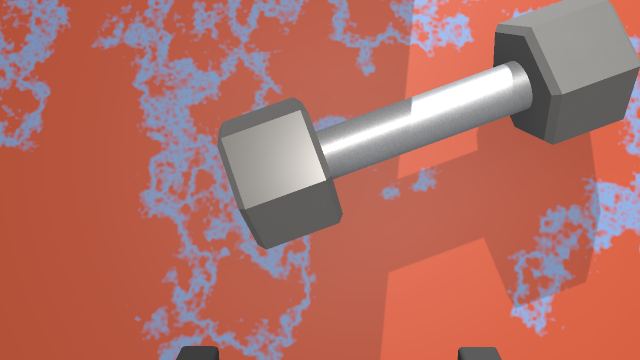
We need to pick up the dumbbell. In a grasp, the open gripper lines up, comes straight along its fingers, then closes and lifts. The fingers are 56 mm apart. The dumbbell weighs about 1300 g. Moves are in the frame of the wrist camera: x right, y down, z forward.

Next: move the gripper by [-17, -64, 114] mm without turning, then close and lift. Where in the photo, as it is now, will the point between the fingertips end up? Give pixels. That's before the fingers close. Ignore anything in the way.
[290, 131]

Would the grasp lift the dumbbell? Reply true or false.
false

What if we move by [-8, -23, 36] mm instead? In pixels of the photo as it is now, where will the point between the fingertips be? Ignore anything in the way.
[307, 243]

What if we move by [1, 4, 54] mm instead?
[335, 318]

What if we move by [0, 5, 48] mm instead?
[332, 325]
